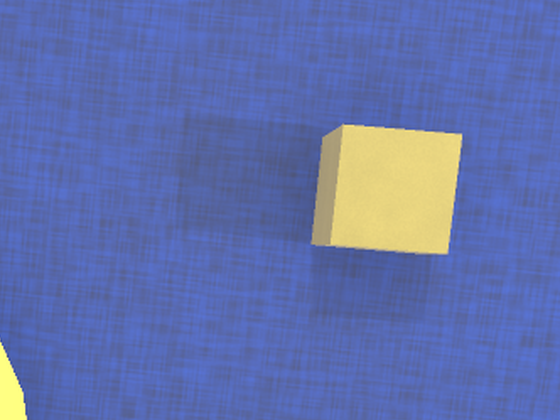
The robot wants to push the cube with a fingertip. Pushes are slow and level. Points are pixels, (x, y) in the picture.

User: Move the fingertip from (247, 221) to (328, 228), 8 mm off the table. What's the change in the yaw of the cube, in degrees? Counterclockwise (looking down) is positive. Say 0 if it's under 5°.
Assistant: 17
